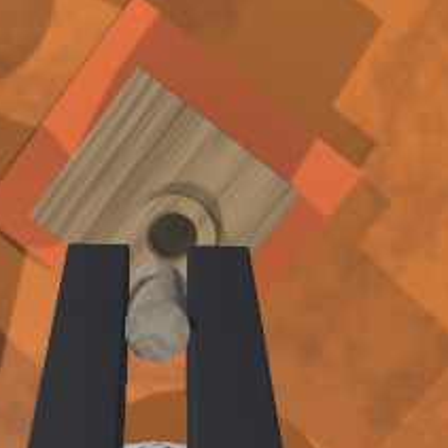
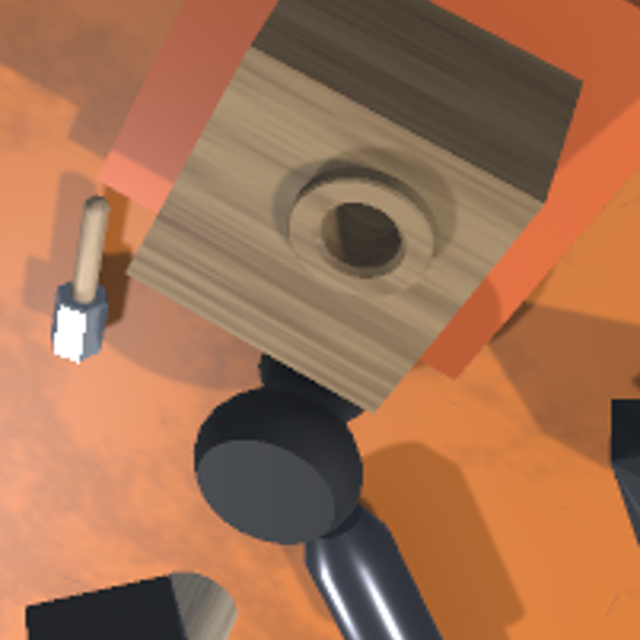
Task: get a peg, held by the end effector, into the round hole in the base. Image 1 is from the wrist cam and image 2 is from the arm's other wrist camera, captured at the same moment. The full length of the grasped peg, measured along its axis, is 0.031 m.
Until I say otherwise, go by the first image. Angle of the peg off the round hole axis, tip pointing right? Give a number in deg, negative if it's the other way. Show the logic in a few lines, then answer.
Tip at [157, 286]
30 mm back along its center line: [157, 328]
If it were straight, that would be at [148, 328]
The difference has a component of 9.3 px right
At about 7.9 px/mm, that's 9.3 / 7.9 = 1.2 mm
Its tail end leans asin(1.2 / 30) = 2° that way, so its tip points left
Answer: -2
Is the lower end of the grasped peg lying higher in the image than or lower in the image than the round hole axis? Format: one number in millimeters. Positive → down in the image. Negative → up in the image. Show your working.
Tip at [157, 286], round hole at [173, 236]
Gap along the axis ≈ 62.3 mm
Pushed straight in, it lands at [170, 236]
Its miss has a component of 0.3 px up in the image
Scale that way ≈ 4.62 px/mm
Offset = 0.3 / 4.62 = 0.1 mm
Answer: -0.1
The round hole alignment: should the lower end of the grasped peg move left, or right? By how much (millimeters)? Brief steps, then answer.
Tip at [157, 286], round hole at [173, 236]
Gap along the axis ≈ 62.3 mm
Pushed straight in, it lands at [170, 236]
Its miss has a component of 3.9 px left
Scale that way ≈ 4.64 px/mm
Offset = 3.9 / 4.64 = 0.8 mm
Answer: 0.8 mm right
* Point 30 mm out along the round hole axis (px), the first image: [169, 257]
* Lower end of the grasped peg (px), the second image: [197, 601]
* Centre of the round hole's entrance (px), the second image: [357, 240]
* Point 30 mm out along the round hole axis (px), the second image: [290, 389]
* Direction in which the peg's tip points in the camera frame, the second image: [0.46, -0.54, 0.70]
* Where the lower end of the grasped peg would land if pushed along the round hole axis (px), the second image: [358, 245]
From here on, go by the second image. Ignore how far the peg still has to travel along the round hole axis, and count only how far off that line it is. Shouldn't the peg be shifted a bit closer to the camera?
Yes
